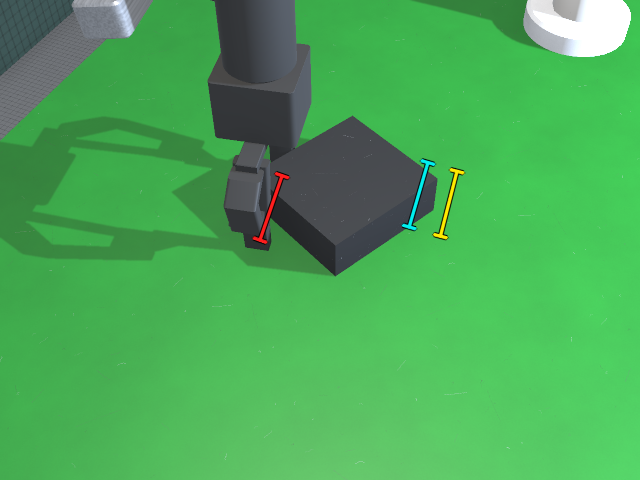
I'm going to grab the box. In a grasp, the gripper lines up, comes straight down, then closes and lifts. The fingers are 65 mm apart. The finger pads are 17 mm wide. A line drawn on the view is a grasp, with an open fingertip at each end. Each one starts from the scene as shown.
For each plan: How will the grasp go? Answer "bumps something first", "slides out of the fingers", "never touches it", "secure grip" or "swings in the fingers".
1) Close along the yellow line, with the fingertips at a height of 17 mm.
never touches it
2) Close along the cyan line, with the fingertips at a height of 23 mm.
slides out of the fingers
